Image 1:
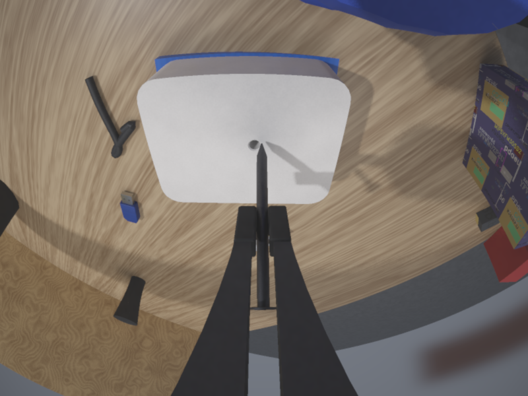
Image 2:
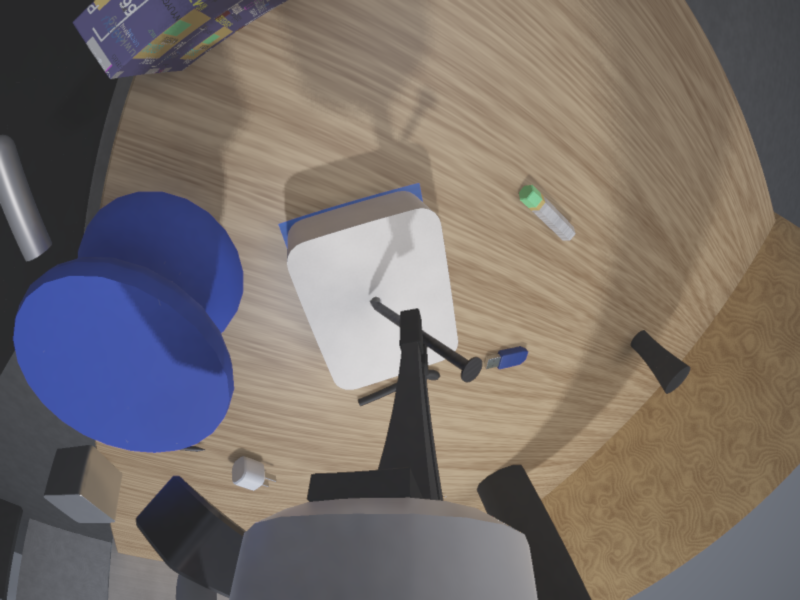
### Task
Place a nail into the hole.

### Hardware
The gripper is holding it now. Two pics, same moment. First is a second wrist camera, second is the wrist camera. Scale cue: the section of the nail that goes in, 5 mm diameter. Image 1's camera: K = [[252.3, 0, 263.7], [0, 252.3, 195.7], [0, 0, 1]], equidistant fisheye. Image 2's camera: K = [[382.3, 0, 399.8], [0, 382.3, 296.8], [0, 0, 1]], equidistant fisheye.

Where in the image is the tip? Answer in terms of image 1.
(261, 143)

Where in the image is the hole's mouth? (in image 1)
(254, 145)

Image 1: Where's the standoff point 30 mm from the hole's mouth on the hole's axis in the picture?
(253, 185)

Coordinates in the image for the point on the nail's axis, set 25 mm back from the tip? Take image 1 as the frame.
(262, 189)

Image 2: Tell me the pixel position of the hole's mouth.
(375, 301)

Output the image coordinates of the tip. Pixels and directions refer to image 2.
(369, 301)

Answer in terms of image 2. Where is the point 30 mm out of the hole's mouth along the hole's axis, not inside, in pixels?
(388, 333)

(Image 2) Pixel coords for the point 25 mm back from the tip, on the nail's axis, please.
(396, 319)

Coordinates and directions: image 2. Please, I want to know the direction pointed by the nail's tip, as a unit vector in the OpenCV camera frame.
[-0.58, -0.34, 0.74]

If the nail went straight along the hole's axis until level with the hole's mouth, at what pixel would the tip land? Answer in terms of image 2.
(368, 298)

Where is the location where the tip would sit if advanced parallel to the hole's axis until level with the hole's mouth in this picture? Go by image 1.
(261, 140)

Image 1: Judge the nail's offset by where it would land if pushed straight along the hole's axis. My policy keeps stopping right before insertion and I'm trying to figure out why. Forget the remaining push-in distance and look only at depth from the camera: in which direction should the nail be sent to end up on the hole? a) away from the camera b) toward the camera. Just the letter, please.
a

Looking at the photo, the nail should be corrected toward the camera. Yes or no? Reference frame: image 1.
No

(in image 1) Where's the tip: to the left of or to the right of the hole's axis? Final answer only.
right

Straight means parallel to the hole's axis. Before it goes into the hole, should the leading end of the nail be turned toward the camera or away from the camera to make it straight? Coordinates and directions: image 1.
away

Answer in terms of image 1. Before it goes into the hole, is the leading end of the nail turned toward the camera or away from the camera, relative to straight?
toward

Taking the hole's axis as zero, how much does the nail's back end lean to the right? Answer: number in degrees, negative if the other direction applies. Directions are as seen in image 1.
+1
